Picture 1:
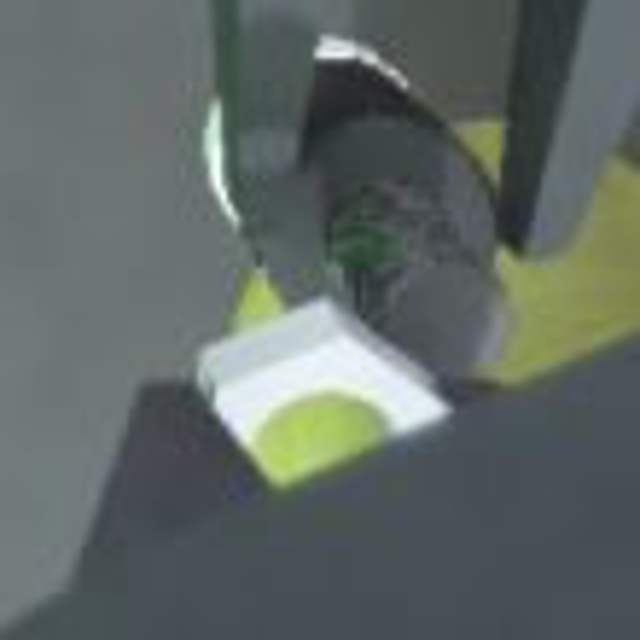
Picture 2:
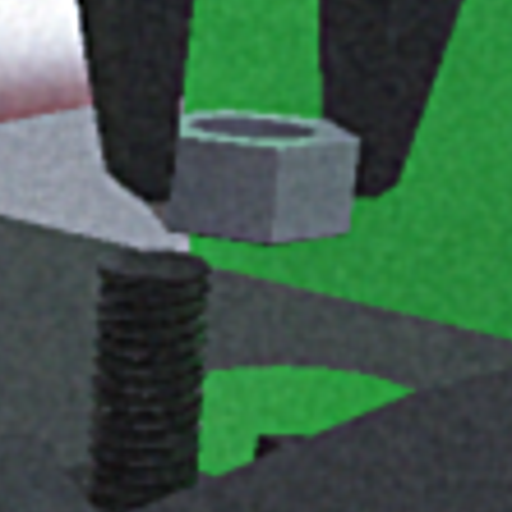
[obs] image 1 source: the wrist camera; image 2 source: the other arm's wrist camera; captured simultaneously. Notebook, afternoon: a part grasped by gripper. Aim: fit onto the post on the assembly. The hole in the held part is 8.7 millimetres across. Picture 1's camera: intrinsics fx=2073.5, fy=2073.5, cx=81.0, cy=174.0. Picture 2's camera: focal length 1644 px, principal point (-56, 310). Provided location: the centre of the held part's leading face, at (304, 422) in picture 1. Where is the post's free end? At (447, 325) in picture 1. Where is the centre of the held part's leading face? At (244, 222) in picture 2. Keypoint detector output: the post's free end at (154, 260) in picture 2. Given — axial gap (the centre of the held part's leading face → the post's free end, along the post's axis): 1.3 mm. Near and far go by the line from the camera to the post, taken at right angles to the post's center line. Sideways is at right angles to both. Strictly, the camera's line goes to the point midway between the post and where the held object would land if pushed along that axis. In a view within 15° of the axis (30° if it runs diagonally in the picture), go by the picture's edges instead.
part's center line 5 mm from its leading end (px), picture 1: (319, 455)
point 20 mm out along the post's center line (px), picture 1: (551, 465)
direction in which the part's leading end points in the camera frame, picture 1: [-0.06, -0.24, 0.97]
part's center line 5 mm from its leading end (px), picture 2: (250, 153)
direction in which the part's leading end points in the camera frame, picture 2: [-0.04, 0.96, 0.28]
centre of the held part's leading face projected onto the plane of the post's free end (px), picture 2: (242, 240)
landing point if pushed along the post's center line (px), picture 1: (300, 413)
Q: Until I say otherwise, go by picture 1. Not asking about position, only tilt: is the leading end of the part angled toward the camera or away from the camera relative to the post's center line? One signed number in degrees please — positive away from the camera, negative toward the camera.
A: 1
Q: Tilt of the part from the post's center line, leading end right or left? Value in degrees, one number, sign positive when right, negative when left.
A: 0
